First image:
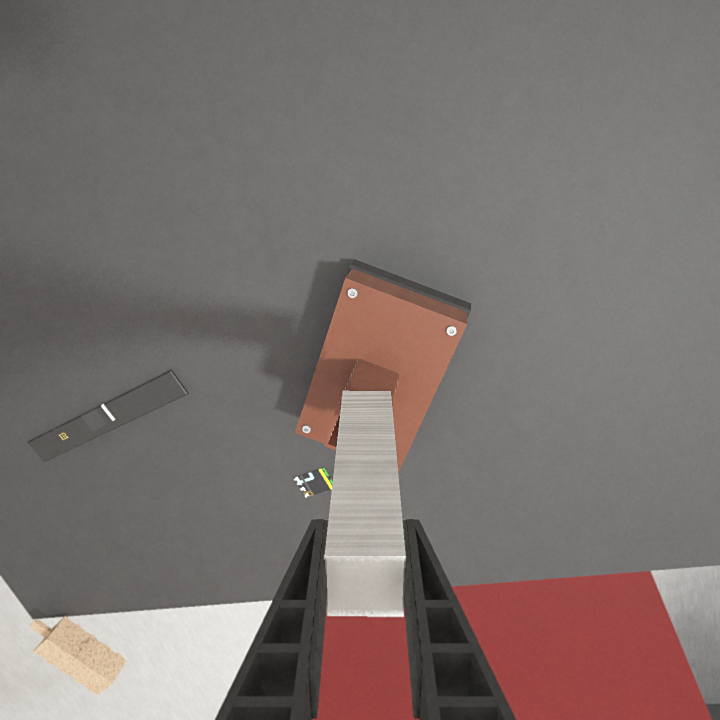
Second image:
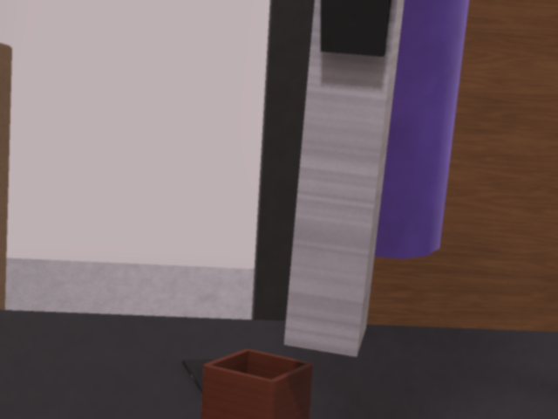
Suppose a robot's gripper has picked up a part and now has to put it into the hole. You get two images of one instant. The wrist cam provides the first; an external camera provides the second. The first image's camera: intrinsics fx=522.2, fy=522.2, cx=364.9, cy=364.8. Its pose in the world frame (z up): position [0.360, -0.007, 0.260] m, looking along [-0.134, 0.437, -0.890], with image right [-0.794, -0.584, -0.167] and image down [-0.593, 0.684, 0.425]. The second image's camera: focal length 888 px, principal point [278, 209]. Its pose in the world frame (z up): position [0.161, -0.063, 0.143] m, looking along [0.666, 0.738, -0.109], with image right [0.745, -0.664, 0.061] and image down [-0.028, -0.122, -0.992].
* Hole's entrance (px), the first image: [354, 434]
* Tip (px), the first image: [366, 411]
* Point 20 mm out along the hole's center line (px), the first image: [345, 462]
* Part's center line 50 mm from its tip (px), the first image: [366, 488]
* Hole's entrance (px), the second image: [259, 364]
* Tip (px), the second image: [326, 337]
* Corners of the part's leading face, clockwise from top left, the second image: [298, 318], [365, 329], [356, 358], [283, 345]
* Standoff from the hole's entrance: 11.2 mm
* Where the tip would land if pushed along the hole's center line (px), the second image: [323, 379]
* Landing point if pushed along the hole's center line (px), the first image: [371, 397]
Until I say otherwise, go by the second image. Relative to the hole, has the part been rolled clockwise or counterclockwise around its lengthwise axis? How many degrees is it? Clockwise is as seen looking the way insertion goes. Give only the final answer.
Counterclockwise, 19°
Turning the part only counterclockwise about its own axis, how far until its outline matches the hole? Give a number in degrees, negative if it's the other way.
-19
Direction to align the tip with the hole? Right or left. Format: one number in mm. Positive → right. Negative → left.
-17.1
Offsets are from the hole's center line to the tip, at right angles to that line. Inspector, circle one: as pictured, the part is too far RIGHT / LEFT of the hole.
Right
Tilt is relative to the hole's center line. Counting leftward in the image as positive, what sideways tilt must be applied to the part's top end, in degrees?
2°
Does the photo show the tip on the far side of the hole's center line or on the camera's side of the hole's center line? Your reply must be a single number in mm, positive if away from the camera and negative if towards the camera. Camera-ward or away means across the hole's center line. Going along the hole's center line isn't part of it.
-10.1
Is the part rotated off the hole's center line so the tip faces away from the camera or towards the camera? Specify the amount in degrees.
Away, 10°
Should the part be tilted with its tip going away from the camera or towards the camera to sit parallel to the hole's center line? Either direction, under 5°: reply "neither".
Towards
